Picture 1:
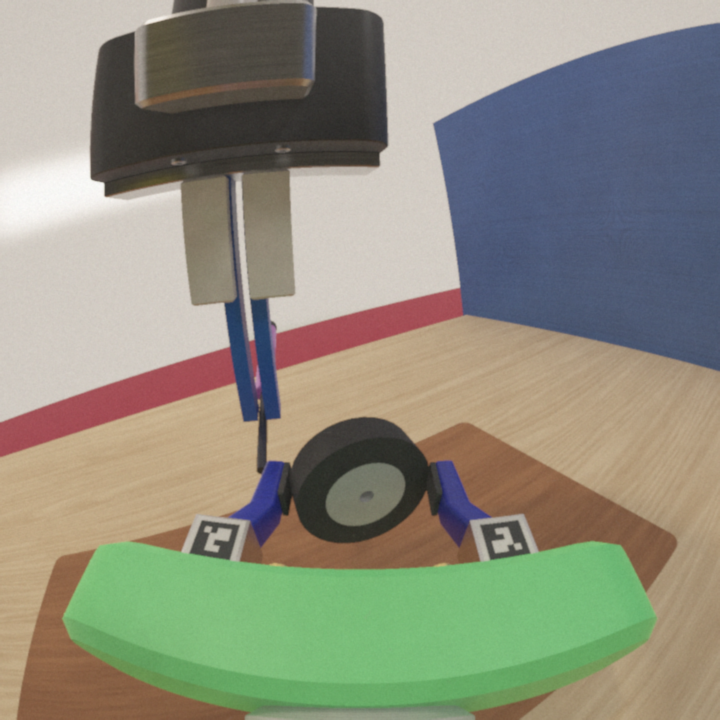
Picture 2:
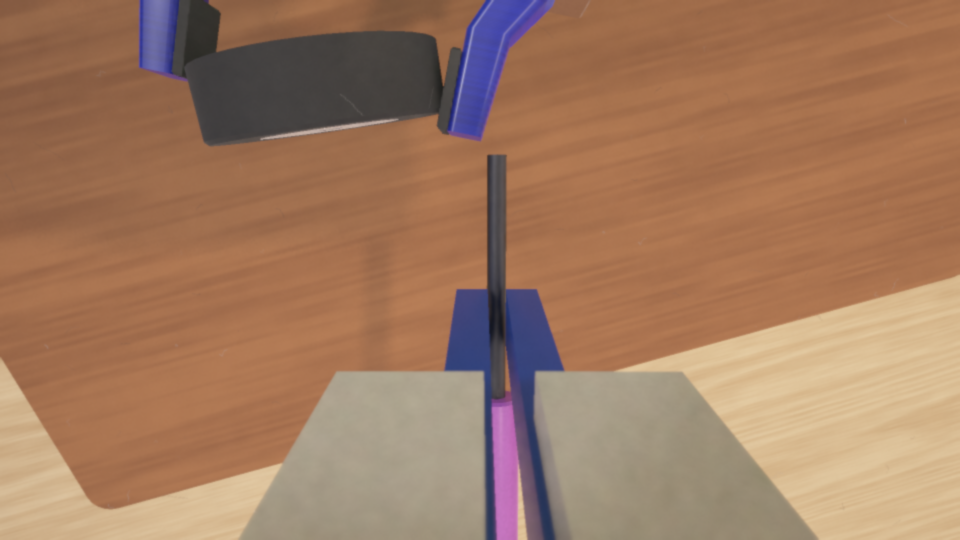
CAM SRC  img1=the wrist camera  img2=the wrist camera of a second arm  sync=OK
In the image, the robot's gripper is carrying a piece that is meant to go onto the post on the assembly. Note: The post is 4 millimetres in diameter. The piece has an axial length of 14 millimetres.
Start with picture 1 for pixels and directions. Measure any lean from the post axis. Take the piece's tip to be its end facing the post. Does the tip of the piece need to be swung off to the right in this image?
Yes.
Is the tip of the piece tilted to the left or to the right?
The tip is tilted to the left.
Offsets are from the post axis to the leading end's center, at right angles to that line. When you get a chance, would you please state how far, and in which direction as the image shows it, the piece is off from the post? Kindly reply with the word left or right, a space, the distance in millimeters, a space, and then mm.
right 33 mm
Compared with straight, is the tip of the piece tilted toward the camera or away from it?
The tip is tilted 8° away from the camera.
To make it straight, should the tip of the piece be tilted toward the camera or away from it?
The tip should be tilted 8° toward the camera.
